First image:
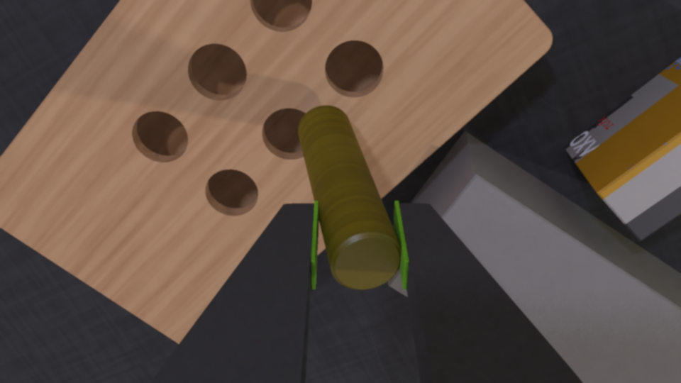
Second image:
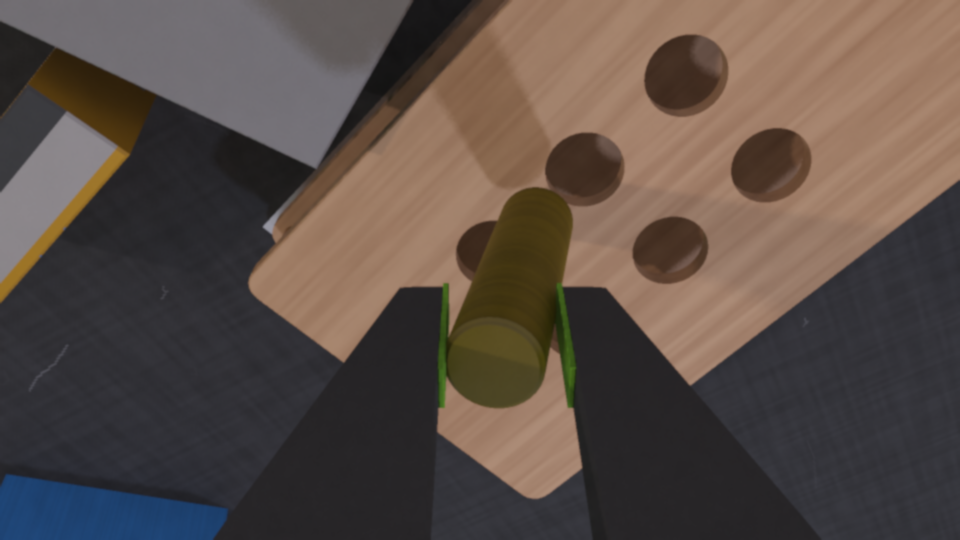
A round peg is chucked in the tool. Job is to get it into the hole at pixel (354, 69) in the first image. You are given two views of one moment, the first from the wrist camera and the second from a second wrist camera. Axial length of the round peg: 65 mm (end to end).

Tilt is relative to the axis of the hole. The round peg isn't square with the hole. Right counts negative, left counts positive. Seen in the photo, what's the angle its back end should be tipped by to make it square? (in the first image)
9°

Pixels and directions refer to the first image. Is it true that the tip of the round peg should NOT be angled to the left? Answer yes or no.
yes

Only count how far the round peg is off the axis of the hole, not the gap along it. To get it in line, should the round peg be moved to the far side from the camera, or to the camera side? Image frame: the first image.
To the camera side, 14.5 mm.

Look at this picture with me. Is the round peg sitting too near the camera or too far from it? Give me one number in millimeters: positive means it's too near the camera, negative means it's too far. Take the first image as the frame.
-14.5 mm

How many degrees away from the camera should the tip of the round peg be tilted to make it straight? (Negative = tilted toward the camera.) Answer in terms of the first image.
5°

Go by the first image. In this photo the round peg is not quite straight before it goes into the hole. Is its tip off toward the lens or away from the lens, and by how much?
Toward the lens, 5°

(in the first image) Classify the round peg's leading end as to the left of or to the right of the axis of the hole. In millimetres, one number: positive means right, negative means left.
-9.3

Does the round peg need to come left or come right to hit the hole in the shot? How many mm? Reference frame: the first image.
Right, 9.3 mm
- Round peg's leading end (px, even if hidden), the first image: (324, 128)
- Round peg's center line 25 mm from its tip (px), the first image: (337, 170)
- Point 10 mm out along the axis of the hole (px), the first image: (355, 79)
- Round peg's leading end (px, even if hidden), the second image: (536, 220)
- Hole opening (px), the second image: (493, 254)
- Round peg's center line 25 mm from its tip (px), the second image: (523, 265)
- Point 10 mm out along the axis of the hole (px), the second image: (494, 274)
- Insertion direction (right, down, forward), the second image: [0.00, -0.48, 0.88]
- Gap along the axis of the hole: 11.9 mm
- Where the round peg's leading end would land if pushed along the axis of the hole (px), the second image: (533, 198)
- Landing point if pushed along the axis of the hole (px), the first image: (324, 113)

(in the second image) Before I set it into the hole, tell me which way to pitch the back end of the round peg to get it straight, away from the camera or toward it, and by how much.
Away from the camera by 6°

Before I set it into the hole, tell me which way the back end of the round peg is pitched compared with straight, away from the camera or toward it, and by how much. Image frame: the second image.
Toward the camera by 6°
